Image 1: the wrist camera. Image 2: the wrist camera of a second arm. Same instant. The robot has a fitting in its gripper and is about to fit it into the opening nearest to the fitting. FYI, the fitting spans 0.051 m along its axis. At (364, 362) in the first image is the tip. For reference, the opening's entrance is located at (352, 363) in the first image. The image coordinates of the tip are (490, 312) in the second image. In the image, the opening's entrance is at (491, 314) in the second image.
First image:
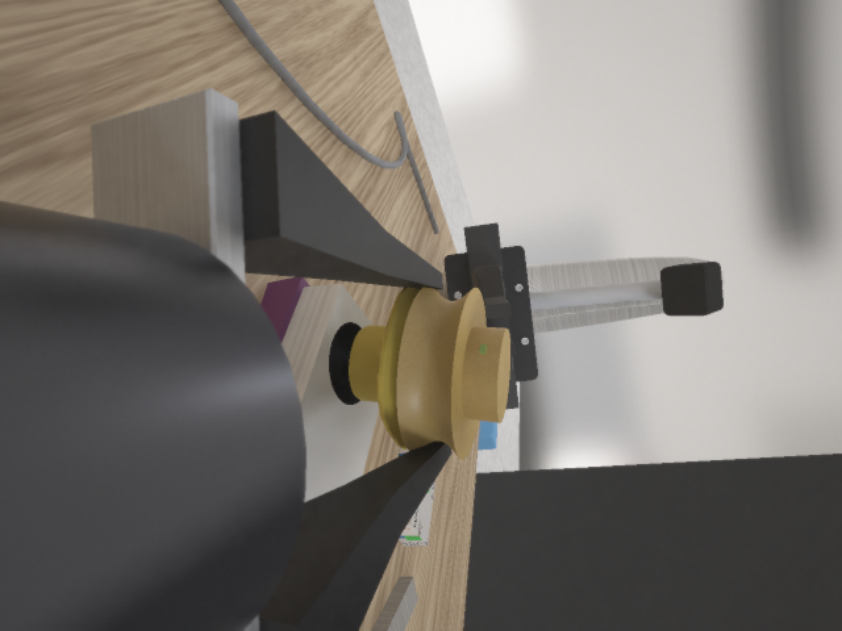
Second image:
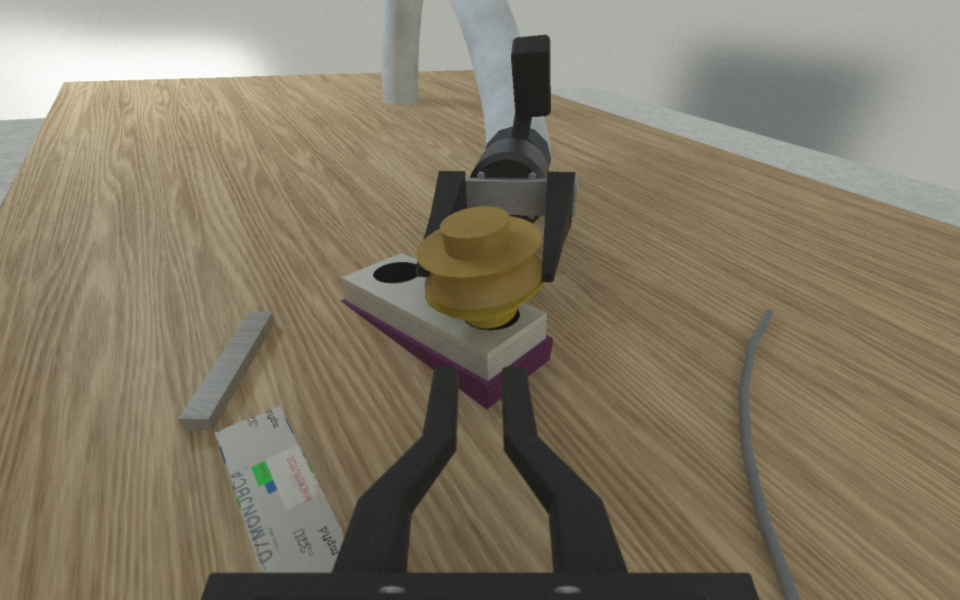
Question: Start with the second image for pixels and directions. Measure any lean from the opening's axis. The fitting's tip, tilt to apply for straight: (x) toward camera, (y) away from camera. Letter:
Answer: x

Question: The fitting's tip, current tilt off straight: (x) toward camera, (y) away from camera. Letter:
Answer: y

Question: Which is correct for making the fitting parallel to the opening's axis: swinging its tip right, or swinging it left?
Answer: Left

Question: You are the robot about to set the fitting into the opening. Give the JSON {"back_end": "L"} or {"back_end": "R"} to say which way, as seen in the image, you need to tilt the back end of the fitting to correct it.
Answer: {"back_end": "R"}

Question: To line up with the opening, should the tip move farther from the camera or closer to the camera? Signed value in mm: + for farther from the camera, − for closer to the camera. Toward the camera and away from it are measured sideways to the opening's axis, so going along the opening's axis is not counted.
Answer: 3.2

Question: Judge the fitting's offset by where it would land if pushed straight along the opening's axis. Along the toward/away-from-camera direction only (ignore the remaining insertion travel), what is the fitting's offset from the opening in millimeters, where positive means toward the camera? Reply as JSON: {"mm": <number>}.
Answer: {"mm": 3.2}

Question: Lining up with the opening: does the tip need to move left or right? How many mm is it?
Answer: Right, 0.4 mm
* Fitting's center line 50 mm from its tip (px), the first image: (501, 375)
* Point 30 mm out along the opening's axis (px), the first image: (428, 361)
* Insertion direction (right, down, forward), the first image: [-0.92, 0.06, 0.39]
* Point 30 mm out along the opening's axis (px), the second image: (490, 261)
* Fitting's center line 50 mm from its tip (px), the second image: (474, 223)
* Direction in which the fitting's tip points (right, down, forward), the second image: [0.15, 0.81, 0.56]
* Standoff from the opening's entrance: 3.3 mm
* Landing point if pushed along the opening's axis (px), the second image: (490, 317)
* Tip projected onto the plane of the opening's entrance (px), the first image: (356, 362)
